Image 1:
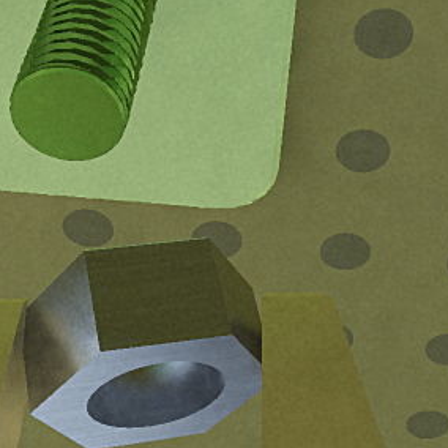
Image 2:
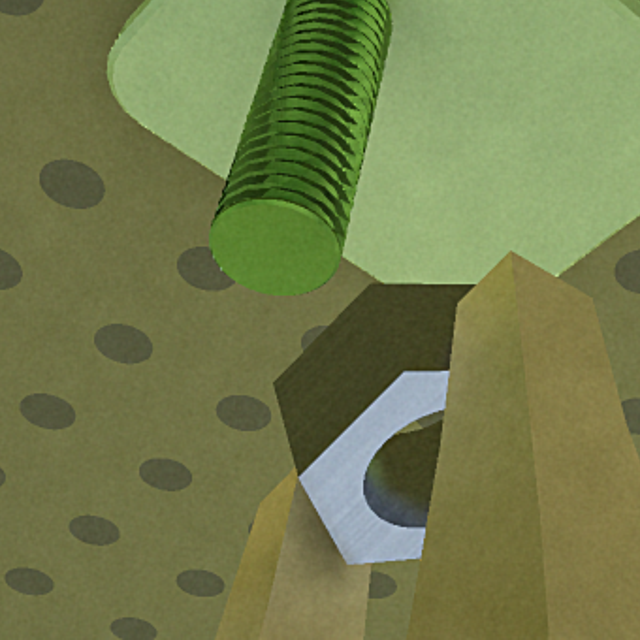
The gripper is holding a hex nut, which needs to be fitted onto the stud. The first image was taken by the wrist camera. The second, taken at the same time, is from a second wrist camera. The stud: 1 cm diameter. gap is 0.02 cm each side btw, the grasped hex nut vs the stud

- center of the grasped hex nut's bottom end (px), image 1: (138, 297)
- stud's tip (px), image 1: (67, 117)
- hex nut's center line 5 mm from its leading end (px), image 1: (149, 354)
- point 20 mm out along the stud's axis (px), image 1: (12, 291)
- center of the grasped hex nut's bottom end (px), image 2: (410, 376)
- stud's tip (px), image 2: (274, 251)
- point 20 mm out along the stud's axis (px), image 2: (212, 471)
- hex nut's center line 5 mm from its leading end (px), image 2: (430, 429)
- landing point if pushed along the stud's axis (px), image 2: (427, 257)
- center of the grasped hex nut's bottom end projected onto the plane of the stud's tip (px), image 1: (156, 201)

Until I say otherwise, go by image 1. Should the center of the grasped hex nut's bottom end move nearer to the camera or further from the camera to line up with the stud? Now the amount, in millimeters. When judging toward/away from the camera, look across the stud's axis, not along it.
nearer, 6.8 mm

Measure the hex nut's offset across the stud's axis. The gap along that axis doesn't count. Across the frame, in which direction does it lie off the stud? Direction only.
right

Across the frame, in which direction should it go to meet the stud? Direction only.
left

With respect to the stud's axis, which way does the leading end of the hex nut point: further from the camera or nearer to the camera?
nearer
